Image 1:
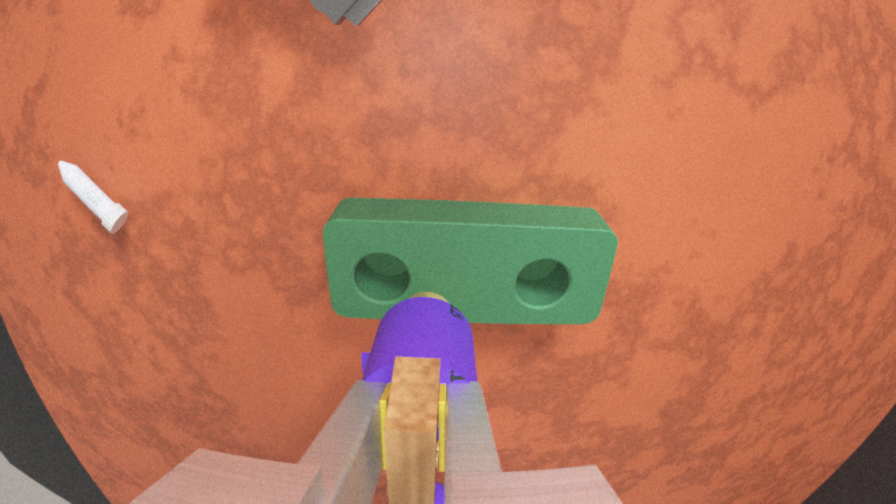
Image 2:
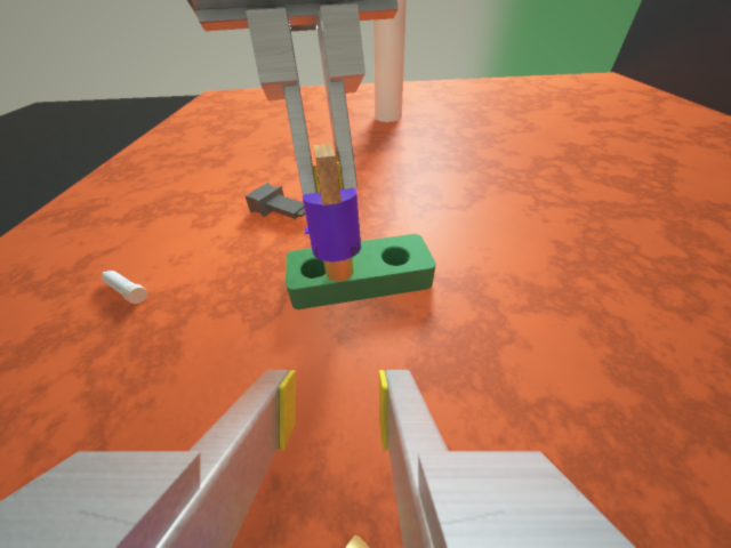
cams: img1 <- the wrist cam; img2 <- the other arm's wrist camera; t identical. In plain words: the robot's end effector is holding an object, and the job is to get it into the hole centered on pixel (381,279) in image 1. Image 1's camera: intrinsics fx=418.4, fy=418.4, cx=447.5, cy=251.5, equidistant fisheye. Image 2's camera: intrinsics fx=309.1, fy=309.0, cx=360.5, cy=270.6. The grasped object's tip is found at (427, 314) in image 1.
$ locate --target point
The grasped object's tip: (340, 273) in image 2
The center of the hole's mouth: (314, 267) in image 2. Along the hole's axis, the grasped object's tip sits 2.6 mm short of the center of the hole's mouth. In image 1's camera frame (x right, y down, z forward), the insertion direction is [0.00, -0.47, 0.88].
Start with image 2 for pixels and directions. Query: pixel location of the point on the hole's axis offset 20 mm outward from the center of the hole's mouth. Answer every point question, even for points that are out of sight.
(310, 247)

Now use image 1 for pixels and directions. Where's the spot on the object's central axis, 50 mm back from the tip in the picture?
(419, 389)

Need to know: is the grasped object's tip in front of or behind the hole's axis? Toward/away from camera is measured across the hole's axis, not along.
behind

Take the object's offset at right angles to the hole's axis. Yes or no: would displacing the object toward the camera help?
Yes

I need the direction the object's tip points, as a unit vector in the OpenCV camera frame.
[0.00, -0.31, 0.95]

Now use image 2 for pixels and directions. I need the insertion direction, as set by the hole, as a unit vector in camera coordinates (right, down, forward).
[0.04, 0.73, 0.69]

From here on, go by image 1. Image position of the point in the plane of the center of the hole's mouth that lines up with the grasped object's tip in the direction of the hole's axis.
(427, 310)

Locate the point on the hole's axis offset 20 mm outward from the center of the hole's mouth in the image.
(373, 309)

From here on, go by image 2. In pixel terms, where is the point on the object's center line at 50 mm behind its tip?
(331, 209)

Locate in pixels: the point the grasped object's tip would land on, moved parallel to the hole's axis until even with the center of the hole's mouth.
(340, 276)

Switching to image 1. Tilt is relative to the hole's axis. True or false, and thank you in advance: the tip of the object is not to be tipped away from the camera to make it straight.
True

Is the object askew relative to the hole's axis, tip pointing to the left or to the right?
right

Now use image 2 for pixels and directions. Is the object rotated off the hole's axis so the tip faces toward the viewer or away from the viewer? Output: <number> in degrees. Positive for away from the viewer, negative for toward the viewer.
-10

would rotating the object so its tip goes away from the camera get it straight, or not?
yes

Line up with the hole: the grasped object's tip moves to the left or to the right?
left

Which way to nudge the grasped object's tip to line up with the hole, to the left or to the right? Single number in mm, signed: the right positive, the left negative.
-18.0

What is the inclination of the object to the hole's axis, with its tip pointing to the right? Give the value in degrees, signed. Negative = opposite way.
0
